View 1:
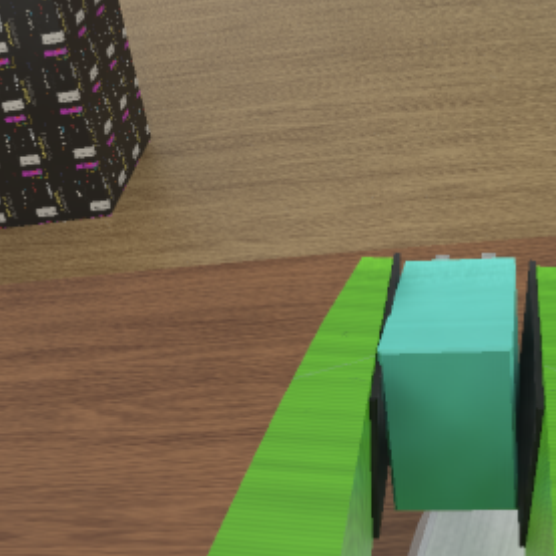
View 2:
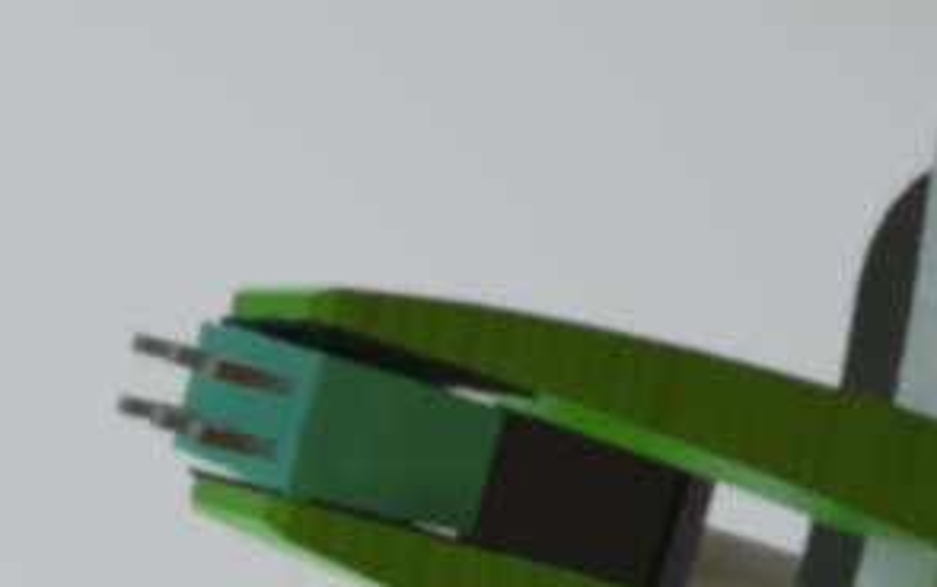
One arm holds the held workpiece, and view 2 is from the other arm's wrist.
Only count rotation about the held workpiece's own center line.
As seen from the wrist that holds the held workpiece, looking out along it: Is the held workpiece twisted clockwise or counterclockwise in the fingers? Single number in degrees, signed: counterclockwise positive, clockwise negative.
6

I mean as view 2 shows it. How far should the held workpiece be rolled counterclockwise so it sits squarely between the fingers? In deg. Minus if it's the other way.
6

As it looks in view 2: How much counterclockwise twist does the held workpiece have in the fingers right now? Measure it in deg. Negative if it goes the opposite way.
-6
